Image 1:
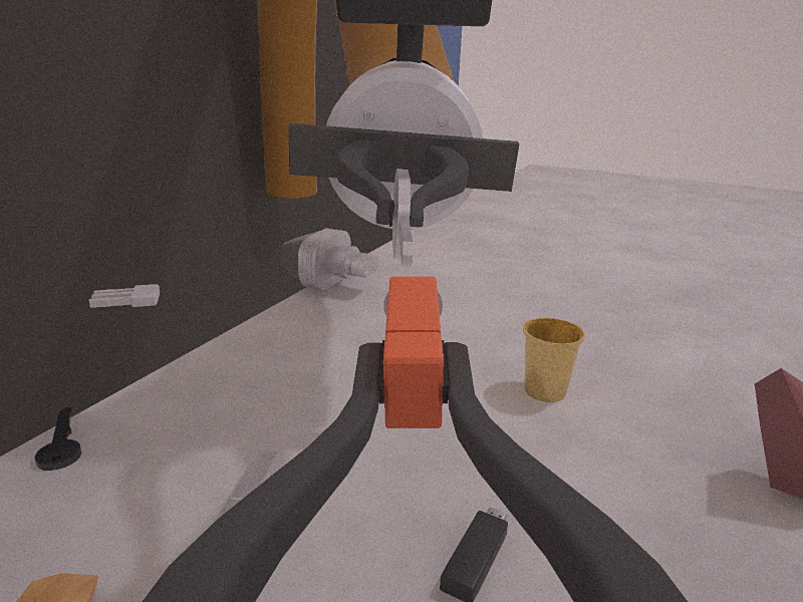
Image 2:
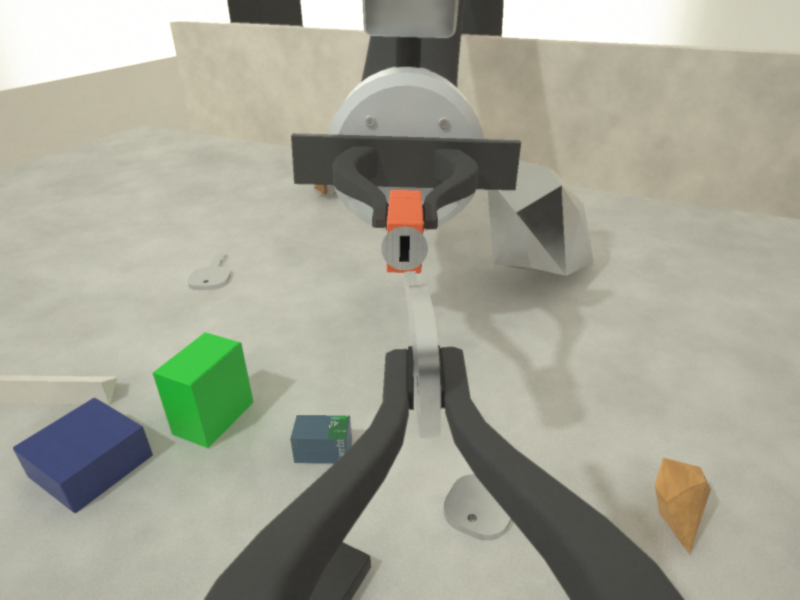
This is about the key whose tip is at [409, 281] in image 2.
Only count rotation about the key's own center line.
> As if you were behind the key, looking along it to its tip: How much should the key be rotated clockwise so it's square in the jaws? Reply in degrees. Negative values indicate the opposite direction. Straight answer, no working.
-1
